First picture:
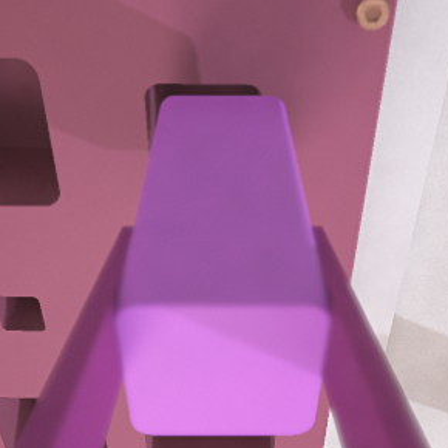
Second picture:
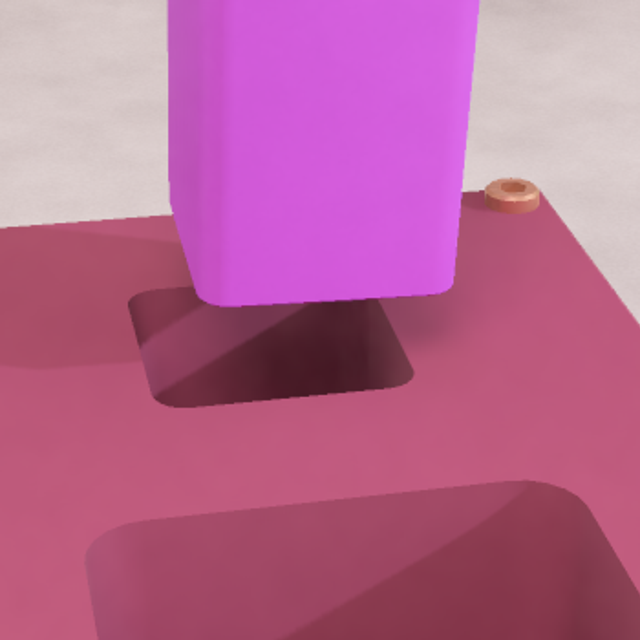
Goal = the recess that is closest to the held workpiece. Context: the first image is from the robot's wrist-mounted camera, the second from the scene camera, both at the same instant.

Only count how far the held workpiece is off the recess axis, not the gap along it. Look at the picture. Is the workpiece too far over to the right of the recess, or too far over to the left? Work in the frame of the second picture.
right
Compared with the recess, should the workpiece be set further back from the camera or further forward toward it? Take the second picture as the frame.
Further forward
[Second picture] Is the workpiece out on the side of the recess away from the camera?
Yes
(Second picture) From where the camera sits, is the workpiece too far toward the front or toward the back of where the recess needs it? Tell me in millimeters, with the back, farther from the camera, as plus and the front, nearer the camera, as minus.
+2 mm
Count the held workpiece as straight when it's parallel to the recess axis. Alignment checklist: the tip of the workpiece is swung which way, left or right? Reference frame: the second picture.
left
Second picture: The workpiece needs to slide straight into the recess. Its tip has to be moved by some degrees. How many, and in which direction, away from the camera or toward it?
3 degrees, toward the camera.
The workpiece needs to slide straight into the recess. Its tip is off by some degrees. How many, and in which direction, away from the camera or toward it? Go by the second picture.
3 degrees, away from the camera.
